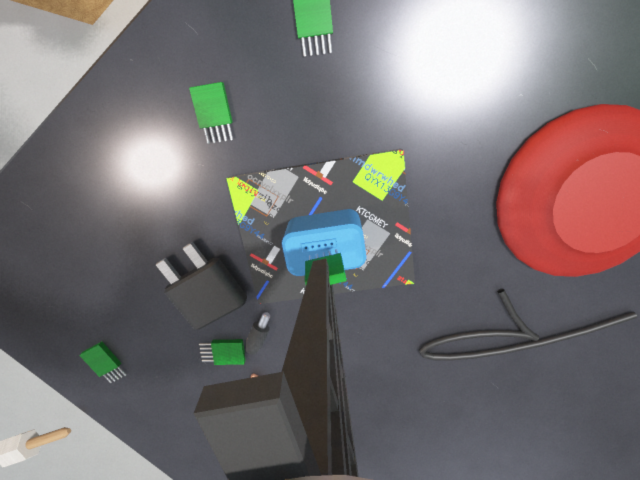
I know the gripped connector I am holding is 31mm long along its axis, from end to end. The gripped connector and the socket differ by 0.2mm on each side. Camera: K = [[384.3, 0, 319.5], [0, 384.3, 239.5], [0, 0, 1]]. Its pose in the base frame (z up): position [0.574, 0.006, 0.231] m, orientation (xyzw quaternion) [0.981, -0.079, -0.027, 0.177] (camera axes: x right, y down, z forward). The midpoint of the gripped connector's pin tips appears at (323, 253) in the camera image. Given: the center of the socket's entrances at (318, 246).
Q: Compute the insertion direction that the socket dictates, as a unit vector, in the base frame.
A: [0.00, 0.00, -1.00]
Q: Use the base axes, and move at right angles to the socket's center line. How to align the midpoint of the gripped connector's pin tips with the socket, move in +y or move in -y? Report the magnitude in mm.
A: +y, 1.8 mm
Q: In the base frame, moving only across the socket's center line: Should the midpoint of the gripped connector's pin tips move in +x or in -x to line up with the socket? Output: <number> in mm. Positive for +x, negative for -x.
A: -2.2
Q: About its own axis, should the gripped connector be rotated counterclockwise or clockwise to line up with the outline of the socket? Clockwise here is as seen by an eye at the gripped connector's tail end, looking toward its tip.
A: Clockwise
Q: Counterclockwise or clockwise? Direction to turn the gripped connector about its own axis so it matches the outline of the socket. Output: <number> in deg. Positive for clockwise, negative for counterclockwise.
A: +4
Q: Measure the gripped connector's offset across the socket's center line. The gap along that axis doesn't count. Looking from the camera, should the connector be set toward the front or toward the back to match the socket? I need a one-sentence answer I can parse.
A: It should be set toward the front.
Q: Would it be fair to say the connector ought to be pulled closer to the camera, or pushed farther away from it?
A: pulled
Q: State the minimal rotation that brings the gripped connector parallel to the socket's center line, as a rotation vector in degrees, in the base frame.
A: [-2, -3, 0]
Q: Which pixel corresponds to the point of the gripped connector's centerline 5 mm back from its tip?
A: (323, 257)
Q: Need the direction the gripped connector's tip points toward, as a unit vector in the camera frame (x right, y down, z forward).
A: [-0.03, -0.38, 0.92]
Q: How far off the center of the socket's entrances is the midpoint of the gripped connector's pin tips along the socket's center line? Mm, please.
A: 6.5 mm
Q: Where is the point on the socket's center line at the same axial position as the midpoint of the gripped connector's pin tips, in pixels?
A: (318, 250)
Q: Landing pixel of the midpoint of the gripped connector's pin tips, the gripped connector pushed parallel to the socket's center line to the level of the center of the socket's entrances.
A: (323, 248)
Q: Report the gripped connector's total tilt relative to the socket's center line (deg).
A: 4°
